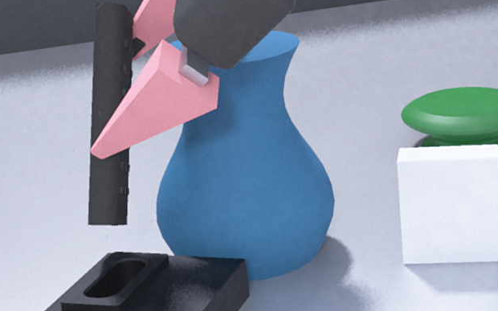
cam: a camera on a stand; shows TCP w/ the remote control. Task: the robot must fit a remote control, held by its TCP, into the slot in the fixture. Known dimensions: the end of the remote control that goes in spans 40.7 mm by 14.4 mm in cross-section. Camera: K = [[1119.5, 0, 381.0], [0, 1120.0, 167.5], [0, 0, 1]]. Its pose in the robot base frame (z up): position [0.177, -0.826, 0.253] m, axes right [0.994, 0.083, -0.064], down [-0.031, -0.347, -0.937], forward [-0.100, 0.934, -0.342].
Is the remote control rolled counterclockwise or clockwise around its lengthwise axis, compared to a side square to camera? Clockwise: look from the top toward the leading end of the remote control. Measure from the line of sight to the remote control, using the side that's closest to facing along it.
clockwise
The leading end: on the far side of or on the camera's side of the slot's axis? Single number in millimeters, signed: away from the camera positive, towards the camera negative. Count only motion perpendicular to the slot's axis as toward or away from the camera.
21
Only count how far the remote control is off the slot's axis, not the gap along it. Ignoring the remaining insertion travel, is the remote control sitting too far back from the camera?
Yes.
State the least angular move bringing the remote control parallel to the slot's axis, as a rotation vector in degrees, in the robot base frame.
[23, -3, 0]
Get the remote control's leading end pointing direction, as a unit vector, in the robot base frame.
[-0.05, -0.39, -0.92]
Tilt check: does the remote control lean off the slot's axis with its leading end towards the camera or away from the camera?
towards
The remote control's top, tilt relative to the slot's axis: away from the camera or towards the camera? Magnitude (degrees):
20.6° away
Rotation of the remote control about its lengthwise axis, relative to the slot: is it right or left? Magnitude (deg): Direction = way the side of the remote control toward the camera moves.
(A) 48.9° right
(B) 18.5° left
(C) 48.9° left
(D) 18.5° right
D
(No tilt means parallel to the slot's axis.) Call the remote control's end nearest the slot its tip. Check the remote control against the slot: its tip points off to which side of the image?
Left
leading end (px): [108, 225]
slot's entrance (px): [116, 277]
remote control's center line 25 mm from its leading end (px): [109, 174]
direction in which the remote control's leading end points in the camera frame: [-0.02, 1.00, -0.04]
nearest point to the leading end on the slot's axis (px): [110, 240]
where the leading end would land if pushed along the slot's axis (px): [113, 260]
